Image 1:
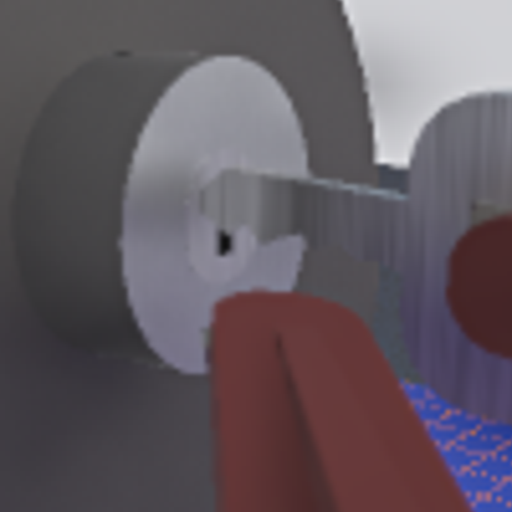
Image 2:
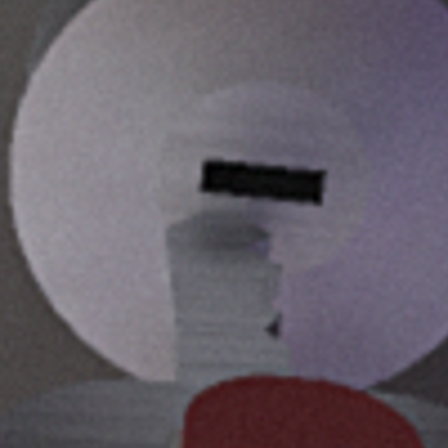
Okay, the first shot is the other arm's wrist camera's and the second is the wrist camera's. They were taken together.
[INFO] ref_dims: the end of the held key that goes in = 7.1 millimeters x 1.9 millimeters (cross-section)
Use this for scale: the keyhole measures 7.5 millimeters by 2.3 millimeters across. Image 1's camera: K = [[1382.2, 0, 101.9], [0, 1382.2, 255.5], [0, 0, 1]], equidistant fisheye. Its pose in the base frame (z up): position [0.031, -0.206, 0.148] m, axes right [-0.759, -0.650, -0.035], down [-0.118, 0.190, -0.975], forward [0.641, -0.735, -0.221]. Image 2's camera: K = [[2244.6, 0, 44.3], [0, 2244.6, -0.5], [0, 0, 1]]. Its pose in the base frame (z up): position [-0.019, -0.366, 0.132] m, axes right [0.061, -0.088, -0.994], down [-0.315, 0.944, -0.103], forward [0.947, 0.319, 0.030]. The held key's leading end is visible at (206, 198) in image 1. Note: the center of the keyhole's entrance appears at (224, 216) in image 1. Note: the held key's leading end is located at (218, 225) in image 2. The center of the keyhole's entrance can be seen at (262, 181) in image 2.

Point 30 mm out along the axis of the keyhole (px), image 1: (509, 252)
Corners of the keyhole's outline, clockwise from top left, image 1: (216, 180), (230, 176), (231, 252), (217, 256)
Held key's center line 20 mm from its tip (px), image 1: (390, 234)
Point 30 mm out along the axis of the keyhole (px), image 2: (281, 424)
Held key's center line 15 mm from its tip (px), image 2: (238, 343)
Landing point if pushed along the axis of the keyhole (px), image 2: (218, 223)
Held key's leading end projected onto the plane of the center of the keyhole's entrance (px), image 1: (204, 197)

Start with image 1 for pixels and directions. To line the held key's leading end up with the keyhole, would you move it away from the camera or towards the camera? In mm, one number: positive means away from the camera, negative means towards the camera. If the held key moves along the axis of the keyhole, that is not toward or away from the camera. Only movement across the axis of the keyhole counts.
+3.6

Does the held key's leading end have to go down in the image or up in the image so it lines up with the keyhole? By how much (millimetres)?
Down, 1.6 mm

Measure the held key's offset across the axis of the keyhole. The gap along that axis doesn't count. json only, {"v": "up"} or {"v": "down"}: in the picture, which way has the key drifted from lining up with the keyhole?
{"v": "up"}

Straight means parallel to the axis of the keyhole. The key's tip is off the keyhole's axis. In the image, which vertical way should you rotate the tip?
Down

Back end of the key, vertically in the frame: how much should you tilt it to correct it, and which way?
4°, up

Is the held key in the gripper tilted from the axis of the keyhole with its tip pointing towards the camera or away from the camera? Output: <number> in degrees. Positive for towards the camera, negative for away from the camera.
0

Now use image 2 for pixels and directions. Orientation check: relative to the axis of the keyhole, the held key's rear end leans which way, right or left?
Right

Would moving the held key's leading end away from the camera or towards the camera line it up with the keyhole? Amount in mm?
Towards, 2.7 mm

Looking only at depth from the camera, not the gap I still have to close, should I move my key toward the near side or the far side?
Toward the near side.
